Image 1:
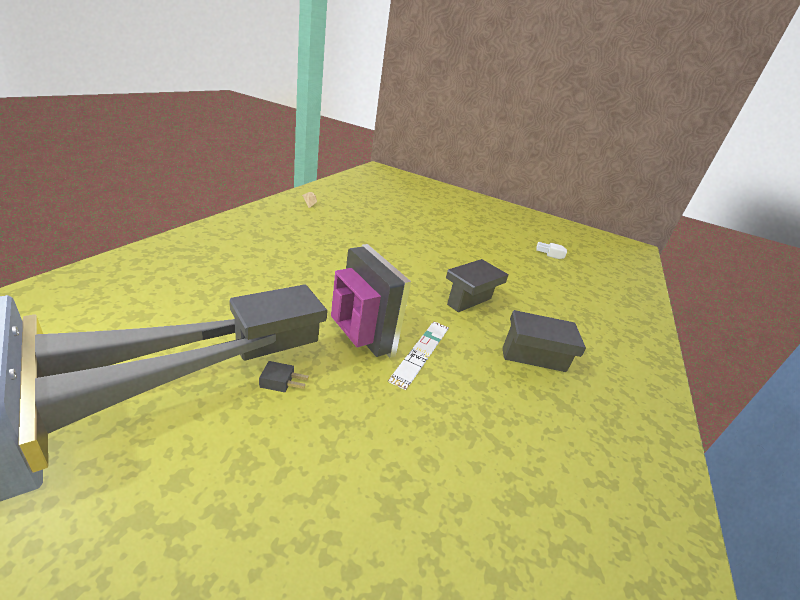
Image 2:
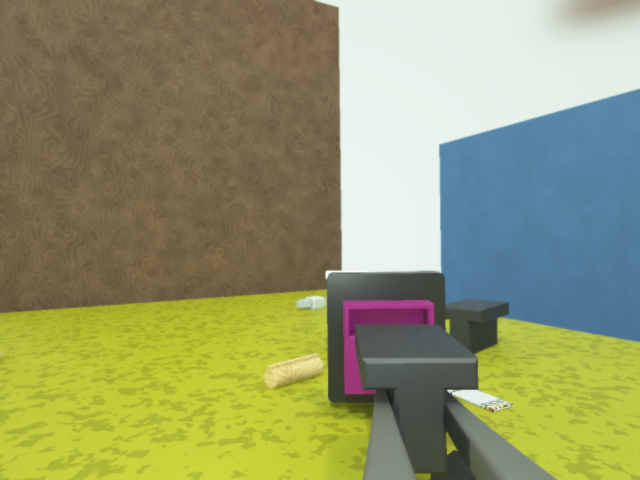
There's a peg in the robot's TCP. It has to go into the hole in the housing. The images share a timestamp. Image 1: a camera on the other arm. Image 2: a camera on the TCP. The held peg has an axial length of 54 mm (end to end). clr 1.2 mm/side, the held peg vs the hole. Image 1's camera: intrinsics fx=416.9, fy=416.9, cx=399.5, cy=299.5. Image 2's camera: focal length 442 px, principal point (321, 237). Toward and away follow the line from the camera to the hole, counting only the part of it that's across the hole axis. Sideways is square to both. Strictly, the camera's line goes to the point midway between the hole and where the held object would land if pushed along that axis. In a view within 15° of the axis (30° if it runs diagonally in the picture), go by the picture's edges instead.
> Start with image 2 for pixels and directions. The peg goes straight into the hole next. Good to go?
Yes. It's lined up and straight, so push it straight in.
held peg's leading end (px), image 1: (315, 316)
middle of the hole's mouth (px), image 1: (345, 308)
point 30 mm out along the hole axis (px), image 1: (307, 317)
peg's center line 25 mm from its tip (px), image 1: (281, 324)
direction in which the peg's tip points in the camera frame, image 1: [0.81, -0.19, 0.55]
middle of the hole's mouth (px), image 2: (389, 349)
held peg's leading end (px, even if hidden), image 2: (396, 365)
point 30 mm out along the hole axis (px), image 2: (398, 368)
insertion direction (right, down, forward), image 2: [0.03, 0.01, 1.00]
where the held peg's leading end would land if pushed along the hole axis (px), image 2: (389, 350)
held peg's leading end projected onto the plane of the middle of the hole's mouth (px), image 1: (345, 309)
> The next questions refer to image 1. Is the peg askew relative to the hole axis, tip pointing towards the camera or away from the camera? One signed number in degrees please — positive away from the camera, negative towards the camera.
-0.1
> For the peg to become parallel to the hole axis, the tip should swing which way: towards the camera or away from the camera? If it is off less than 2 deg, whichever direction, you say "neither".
neither
